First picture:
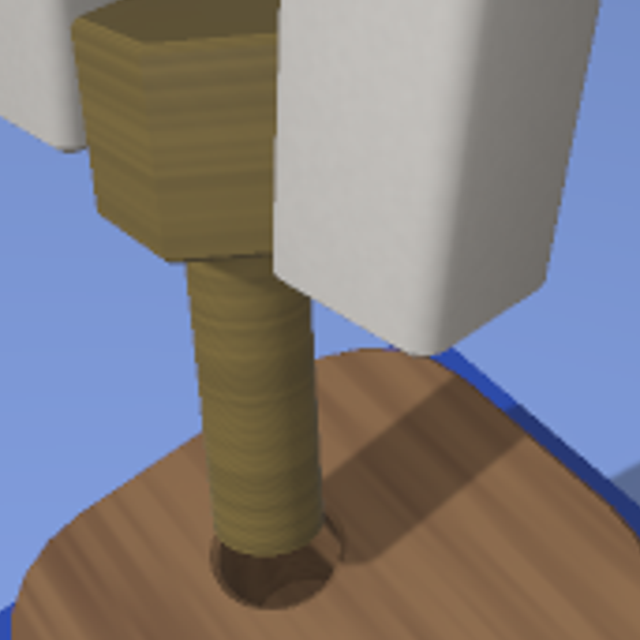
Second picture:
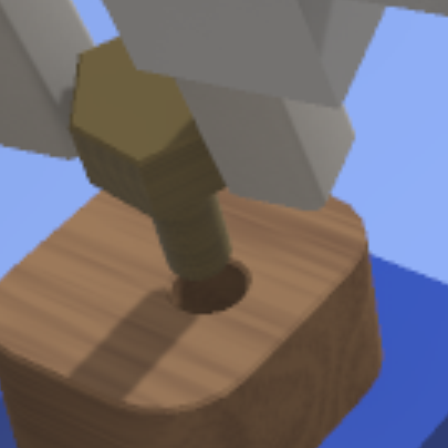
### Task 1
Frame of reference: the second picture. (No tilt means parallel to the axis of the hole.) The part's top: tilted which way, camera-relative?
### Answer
Toward the camera.
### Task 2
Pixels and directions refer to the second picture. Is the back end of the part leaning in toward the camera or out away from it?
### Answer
toward
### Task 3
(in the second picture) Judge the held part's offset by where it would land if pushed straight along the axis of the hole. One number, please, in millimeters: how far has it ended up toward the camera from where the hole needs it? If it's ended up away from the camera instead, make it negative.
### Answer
-0.6 mm
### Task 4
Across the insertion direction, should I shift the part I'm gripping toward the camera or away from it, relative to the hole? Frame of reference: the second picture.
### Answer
I should shift it toward the camera.
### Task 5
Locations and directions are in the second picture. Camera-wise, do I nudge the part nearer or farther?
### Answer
nearer
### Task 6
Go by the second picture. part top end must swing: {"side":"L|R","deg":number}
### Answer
{"side":"R","deg":3}
